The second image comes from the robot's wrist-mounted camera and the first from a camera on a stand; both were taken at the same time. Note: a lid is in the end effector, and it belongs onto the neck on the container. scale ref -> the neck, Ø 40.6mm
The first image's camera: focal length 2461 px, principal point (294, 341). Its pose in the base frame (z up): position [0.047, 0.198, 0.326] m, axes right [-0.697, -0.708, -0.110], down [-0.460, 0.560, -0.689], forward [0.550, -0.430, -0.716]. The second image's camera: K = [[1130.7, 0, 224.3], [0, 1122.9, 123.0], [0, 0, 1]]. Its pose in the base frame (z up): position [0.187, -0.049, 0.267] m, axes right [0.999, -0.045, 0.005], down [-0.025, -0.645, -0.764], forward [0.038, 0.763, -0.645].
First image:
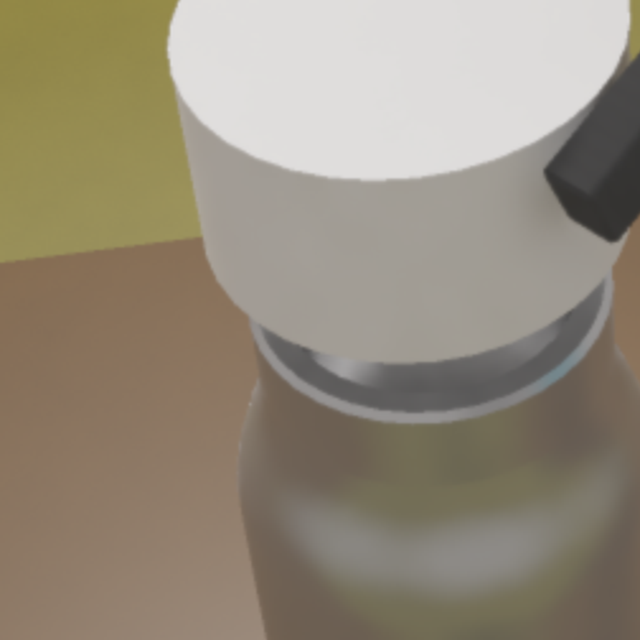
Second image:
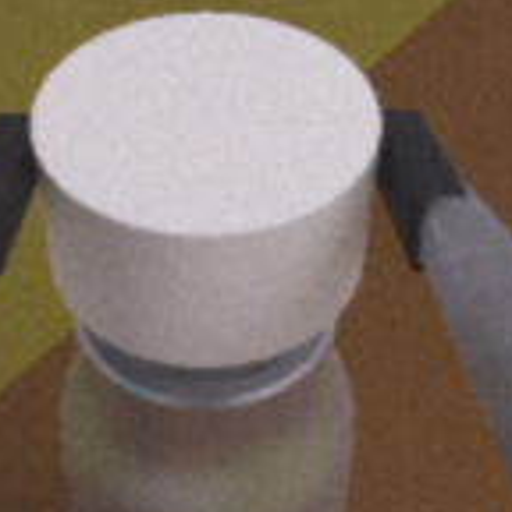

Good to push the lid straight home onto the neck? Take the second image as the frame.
Yes. It's lined up and straight, so guide it straight on.
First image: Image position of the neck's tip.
(428, 281)
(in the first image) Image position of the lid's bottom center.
(416, 207)
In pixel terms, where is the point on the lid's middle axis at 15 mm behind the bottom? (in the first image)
(405, 101)
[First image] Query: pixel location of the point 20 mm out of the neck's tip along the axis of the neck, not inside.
(414, 146)
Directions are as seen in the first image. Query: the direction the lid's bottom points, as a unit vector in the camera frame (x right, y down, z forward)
[0.11, 0.69, 0.72]
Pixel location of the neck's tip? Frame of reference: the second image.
(205, 295)
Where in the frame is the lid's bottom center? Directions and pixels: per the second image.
(207, 242)
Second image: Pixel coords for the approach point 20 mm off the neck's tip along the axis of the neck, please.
(204, 202)
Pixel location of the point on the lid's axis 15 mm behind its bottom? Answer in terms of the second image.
(206, 168)
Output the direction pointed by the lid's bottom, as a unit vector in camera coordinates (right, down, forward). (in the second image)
[-0.01, 0.76, 0.64]
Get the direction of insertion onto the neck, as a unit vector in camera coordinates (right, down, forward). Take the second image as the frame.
[-0.01, 0.76, 0.65]
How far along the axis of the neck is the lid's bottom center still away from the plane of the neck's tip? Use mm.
11.3 mm
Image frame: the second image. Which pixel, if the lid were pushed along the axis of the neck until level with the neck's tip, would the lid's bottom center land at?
(207, 293)
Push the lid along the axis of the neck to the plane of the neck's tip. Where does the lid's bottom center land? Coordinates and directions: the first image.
(423, 282)
